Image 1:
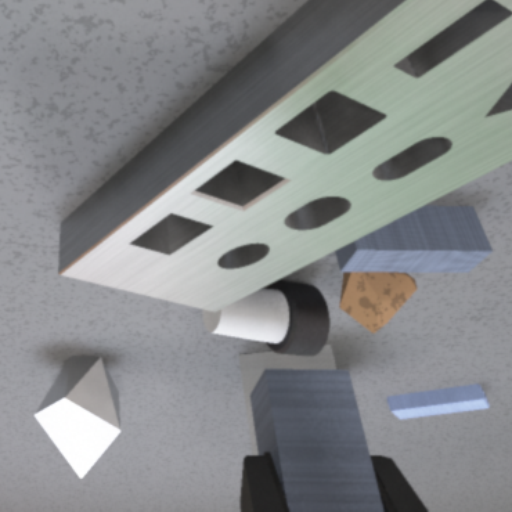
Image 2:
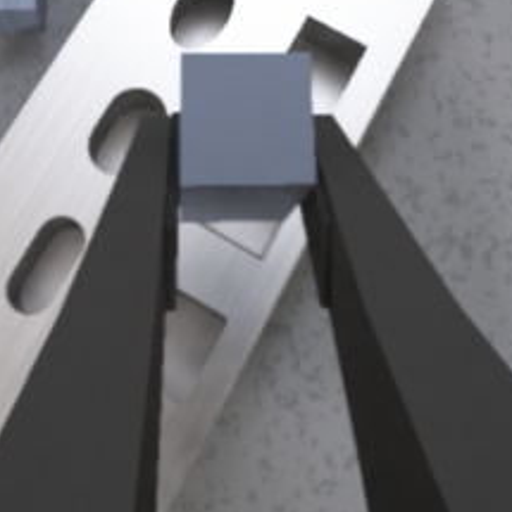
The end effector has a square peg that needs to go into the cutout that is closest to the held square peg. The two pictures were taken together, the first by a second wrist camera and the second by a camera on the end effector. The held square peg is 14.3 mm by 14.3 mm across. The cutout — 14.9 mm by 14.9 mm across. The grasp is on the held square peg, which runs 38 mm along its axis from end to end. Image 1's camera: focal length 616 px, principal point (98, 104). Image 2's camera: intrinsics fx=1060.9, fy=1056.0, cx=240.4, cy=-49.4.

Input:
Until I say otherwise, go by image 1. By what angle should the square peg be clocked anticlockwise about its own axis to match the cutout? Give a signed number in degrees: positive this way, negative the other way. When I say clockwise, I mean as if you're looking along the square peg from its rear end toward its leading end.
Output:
-30.5
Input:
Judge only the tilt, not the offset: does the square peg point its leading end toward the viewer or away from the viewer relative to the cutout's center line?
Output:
away
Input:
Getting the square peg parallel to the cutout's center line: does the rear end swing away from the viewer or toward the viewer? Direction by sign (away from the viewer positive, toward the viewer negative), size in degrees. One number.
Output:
+2.8
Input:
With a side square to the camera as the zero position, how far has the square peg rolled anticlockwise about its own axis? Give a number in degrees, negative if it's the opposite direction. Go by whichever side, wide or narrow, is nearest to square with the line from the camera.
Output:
-16.9
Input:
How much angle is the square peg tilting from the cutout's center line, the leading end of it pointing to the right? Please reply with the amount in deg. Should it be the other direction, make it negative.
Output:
+0.1
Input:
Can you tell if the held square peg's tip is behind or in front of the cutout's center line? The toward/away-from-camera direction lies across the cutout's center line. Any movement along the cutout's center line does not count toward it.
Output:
in front
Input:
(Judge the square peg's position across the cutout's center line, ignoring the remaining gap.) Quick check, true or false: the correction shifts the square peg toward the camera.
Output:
False
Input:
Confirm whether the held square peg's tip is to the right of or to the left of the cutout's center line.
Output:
right
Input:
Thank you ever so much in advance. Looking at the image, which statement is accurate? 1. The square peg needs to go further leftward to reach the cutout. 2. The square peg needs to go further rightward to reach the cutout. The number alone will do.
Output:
1
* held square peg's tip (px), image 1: (296, 383)
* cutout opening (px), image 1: (239, 187)
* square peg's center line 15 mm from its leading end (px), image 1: (315, 478)
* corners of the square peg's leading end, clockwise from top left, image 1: (265, 368), (348, 369), (325, 396), (249, 395)
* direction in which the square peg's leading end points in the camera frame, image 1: [0.01, -0.74, 0.67]
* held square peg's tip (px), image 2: (232, 169)
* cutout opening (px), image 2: (244, 197)
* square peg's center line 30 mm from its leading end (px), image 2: (242, 131)
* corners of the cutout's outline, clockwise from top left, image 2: (229, 142), (300, 182), (260, 255), (187, 213)
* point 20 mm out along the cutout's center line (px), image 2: (248, 176)
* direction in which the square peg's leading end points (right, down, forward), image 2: [-0.05, 0.34, 0.94]
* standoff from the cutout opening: 43.3 mm
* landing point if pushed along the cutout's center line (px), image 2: (226, 216)
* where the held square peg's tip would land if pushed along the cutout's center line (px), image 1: (257, 179)
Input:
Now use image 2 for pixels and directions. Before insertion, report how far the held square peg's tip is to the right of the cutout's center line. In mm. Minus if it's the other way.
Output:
-3.2
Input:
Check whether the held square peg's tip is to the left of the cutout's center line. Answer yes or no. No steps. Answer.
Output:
yes
